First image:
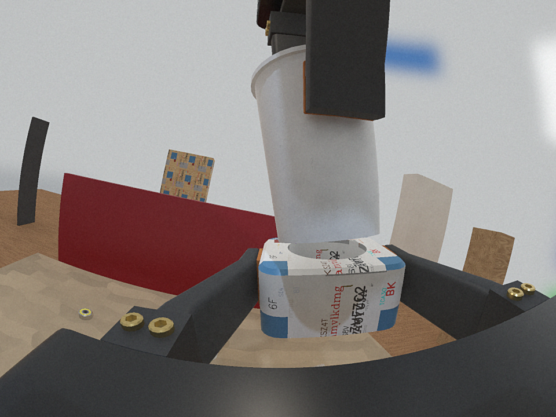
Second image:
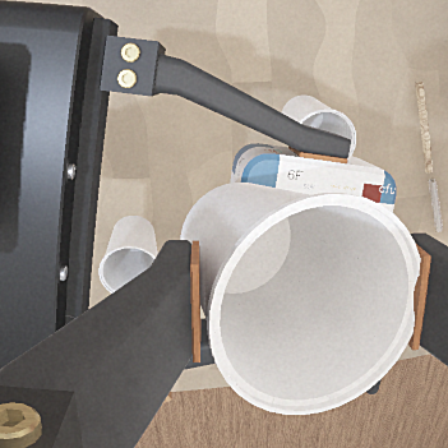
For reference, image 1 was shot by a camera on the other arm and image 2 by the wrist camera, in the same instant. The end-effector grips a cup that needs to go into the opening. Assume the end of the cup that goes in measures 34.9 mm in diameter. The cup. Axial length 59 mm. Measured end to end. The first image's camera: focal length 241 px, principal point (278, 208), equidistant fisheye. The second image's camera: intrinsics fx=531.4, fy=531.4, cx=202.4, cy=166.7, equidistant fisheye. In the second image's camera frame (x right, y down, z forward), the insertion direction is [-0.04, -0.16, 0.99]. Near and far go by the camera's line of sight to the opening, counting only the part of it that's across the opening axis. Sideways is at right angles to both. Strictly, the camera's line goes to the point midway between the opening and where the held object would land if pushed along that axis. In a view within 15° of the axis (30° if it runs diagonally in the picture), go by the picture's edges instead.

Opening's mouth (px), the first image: (327, 247)
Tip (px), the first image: (329, 237)
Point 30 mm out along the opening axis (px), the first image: (328, 183)
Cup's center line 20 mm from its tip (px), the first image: (323, 179)
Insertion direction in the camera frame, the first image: [0.01, 0.99, 0.11]
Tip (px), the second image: (238, 240)
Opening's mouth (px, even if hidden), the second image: (321, 254)
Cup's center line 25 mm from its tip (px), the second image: (266, 263)
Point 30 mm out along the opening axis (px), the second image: (348, 288)
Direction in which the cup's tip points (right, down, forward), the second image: [-0.23, -0.11, 0.97]
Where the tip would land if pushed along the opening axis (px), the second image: (234, 229)
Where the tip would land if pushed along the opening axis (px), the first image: (327, 270)
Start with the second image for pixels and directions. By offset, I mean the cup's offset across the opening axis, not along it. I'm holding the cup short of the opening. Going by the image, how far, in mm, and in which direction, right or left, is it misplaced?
20.0 mm, left
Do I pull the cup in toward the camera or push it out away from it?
Push it out away from the camera, 23.3 mm.
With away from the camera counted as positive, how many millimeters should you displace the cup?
23.3 mm
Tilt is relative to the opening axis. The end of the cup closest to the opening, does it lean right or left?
It leans left.
